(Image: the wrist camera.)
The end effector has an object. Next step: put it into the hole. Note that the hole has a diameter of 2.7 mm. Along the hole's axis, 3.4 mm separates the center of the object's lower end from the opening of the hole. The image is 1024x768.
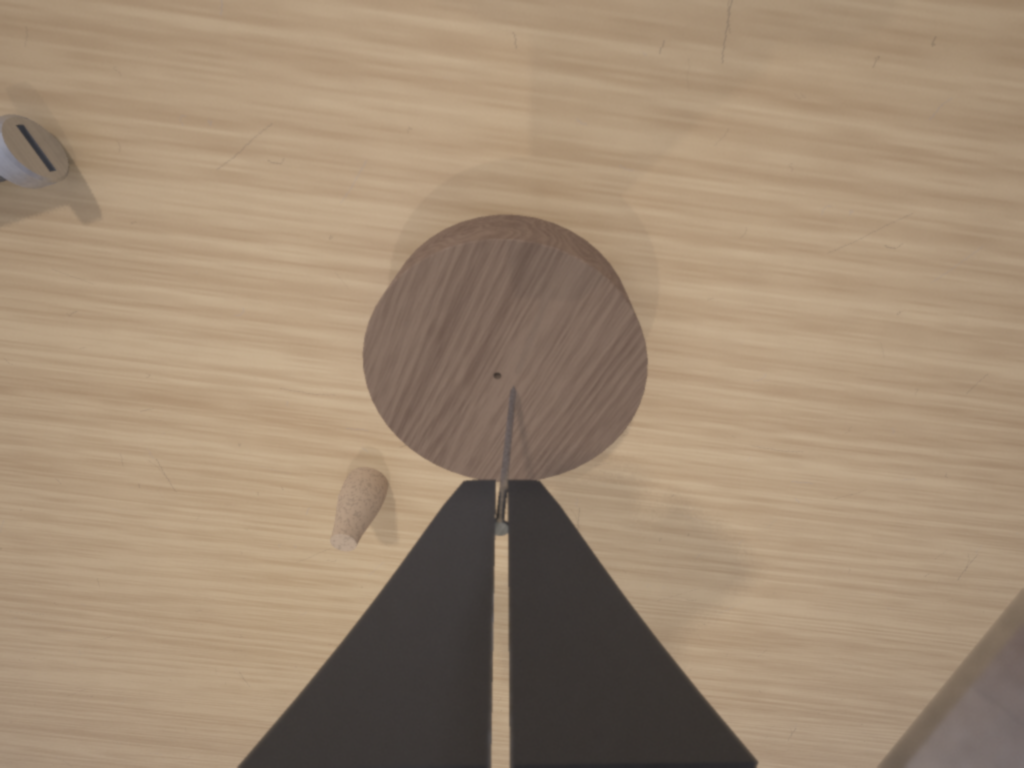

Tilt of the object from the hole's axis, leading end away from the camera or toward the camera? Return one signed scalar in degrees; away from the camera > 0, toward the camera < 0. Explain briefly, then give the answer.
If it were straight, the object would be seen about 33° from end-on
It's seen about 33° from end-on
Its back end leans 33 - 33 = 0°
Answer: 0
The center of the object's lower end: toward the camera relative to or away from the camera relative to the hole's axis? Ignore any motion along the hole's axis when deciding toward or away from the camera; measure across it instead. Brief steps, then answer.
Leading end at [513, 386], hole at [497, 375]
Gap along the axis ≈ 3.4 mm
Pushed straight in, it lands at [514, 380]
Its miss has a component of 3.1 px away from the camera
Scale that way ≈ 2.52 px/mm
Offset = 3.1 / 2.52 = 1.2 mm
Answer: Away
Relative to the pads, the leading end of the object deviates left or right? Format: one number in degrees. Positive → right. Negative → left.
4
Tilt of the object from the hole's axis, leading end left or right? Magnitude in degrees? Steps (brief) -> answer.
Leading end at [513, 386]
50 mm back along its center line: [502, 500]
If it were straight, that would be at [506, 500]
The difference has a component of 4.3 px left
At about 4.16 px/mm, that's 4.3 / 4.16 = 1.0 mm
Its back end leans asin(1.0 / 50) = 1° that way, so its leading end points right
Answer: Right, 1 degree
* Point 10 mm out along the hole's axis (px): [495, 392]
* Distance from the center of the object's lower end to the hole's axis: 5.9 mm
